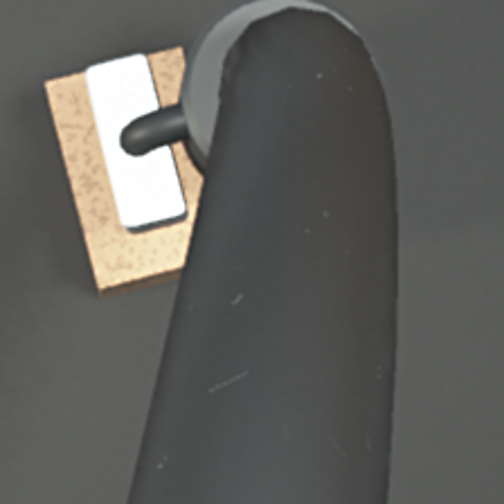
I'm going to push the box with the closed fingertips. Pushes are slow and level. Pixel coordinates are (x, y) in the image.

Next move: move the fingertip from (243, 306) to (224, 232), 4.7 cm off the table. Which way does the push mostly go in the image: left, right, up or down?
up

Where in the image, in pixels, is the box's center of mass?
(139, 179)

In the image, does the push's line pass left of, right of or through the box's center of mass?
Right of it

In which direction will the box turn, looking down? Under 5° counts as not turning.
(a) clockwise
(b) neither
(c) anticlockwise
c
